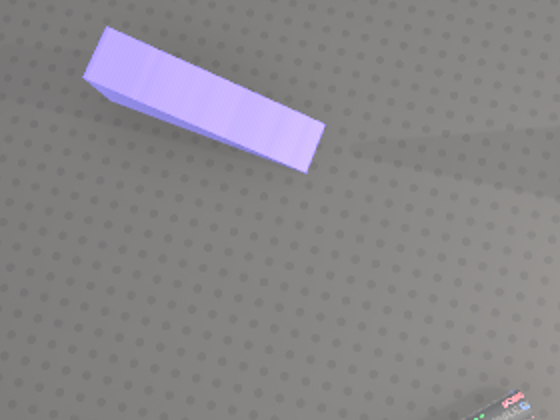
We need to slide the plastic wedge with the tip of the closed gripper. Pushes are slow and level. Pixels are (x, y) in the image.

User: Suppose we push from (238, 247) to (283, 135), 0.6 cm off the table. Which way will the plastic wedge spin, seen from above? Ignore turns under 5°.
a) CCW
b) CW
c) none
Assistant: a
